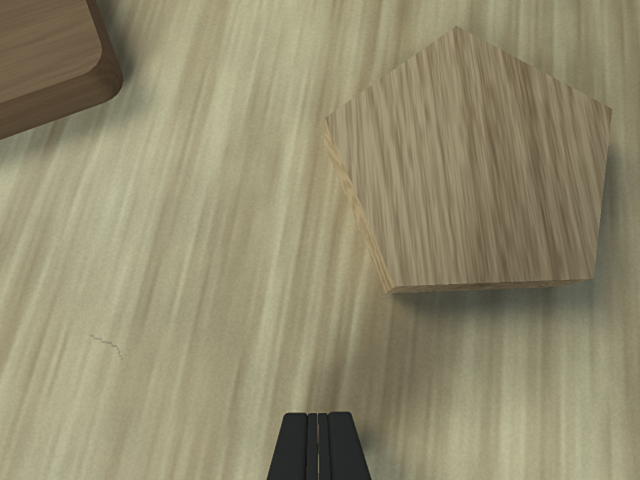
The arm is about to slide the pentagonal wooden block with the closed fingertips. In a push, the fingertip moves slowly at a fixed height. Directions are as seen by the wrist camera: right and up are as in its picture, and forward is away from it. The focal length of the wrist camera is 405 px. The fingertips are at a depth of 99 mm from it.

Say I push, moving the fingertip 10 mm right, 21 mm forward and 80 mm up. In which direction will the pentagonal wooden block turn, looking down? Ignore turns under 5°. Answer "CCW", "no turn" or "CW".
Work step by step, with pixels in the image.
The push goes from [318, 446] to [350, 142].
In the image, it goes mostly up.
The center of mass is at [466, 167].
The push's line passes left of the center of mass.
Pushing up, left of the center of mass, turns it clockwise.
Answer: CW

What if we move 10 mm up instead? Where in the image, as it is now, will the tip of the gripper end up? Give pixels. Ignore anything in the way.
[319, 405]

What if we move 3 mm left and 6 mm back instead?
[304, 460]
